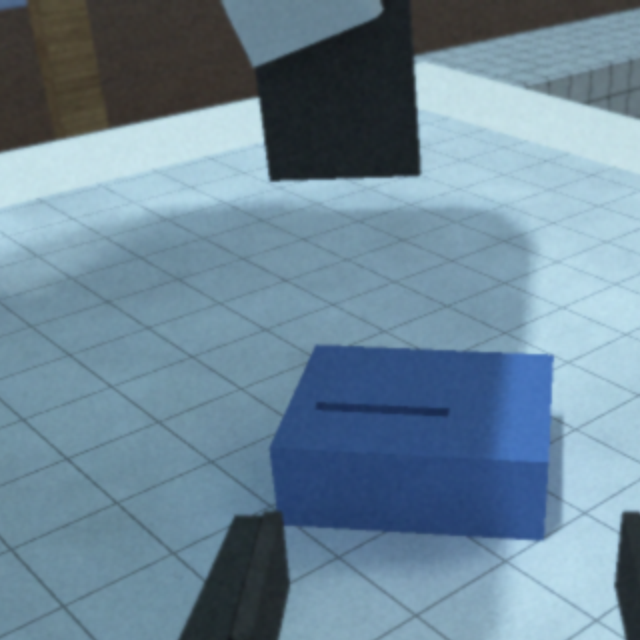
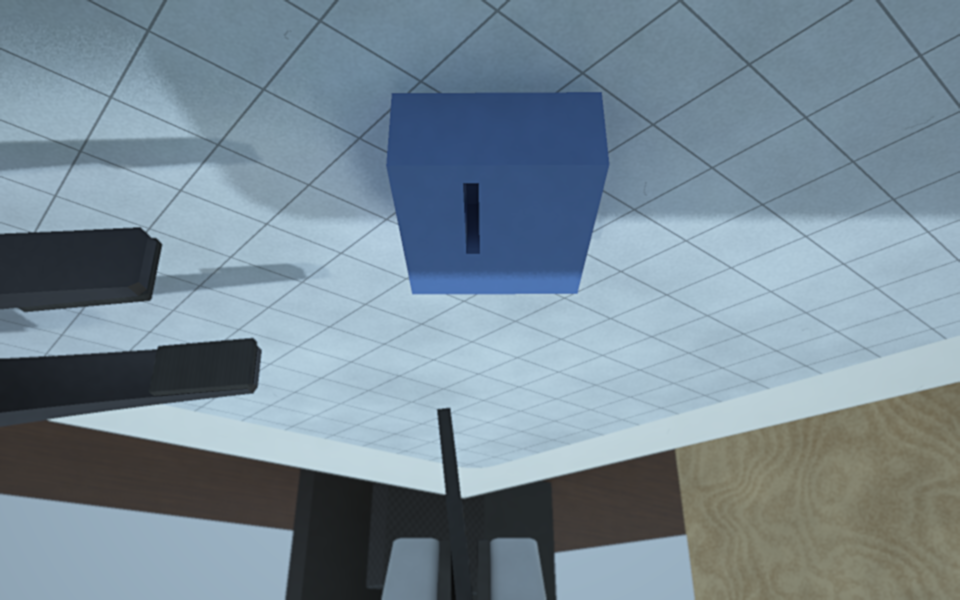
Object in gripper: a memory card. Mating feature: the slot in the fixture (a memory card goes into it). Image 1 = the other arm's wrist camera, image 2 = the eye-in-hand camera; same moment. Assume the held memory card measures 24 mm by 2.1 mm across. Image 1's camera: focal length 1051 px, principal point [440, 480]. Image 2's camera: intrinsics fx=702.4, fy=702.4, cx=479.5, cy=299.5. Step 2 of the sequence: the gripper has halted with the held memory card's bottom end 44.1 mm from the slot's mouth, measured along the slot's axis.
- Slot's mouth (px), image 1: [381, 409]
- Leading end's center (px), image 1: [345, 178]
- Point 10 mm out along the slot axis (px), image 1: [379, 360]
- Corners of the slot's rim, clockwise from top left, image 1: [316, 402], [449, 408], [448, 416], [313, 410]
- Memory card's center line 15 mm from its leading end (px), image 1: [335, 76]
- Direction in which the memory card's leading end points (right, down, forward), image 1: [0.06, 0.89, 0.45]
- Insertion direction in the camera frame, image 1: [0.01, 0.82, 0.57]
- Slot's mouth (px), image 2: [472, 221]
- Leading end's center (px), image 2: [447, 435]
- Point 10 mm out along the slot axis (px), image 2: [471, 265]
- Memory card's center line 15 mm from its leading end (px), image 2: [457, 528]
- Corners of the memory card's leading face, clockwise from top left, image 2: [436, 408], [450, 406], [456, 458], [445, 459]
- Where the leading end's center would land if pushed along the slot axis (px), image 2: [452, 211]
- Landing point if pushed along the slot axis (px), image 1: [360, 418]
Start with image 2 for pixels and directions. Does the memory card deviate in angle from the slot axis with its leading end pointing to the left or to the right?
Left
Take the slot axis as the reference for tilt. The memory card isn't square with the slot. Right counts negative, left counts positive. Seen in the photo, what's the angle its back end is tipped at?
-7.2°
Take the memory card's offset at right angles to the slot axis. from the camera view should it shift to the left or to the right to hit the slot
to the right
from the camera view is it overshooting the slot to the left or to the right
to the left
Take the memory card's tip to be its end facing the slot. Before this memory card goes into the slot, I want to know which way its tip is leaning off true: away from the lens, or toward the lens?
Away from the lens
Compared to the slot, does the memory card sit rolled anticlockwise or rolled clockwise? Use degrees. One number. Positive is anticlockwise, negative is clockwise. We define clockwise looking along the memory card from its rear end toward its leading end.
0.0
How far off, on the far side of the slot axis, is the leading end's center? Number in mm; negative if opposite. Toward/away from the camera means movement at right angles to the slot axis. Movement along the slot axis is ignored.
-3.2
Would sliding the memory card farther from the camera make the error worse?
No
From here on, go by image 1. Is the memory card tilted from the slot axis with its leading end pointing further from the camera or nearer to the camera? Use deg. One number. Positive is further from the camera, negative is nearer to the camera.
-7.9
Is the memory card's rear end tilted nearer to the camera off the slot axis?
No
